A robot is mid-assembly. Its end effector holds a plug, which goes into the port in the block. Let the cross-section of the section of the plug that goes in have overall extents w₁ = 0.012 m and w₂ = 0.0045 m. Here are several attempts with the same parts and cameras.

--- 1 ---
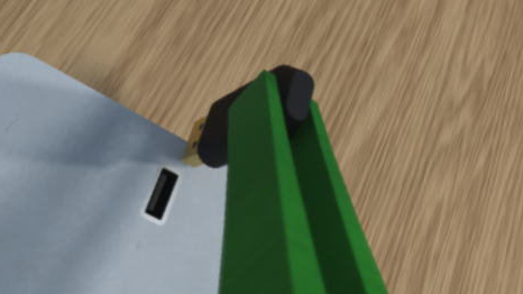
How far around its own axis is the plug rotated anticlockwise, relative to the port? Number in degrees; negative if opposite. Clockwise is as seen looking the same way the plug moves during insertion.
0
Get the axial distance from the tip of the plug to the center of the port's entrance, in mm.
1 mm

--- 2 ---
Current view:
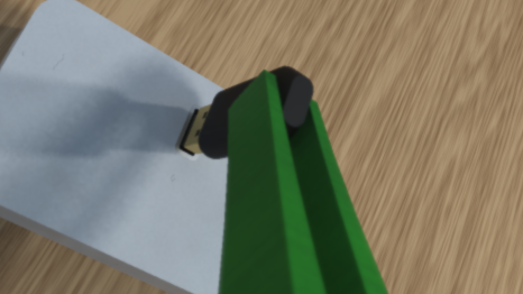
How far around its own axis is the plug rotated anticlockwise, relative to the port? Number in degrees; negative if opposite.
0
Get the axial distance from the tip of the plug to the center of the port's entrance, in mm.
2 mm
